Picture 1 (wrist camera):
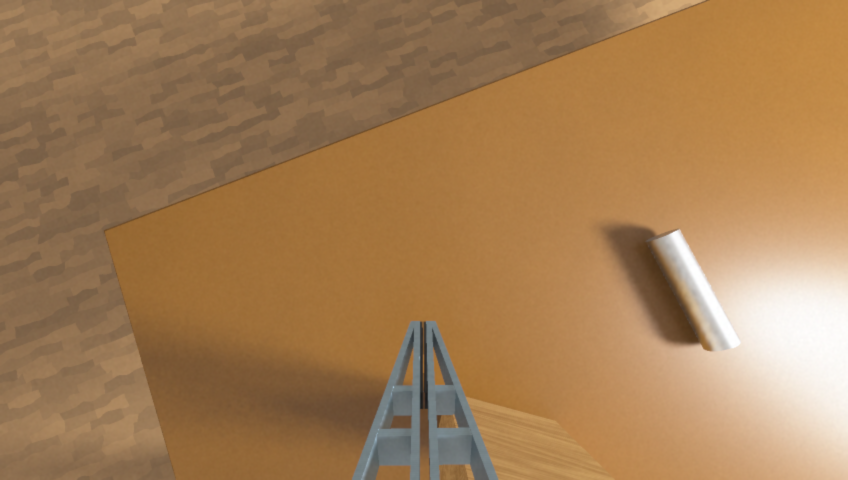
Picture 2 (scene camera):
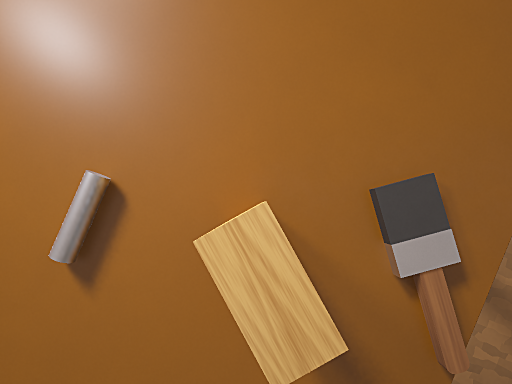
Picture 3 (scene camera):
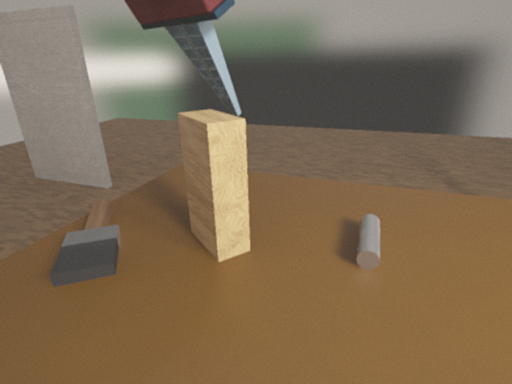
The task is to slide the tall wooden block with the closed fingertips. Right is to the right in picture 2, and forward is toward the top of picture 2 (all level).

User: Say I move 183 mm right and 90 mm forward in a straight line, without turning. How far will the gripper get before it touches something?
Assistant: All the way
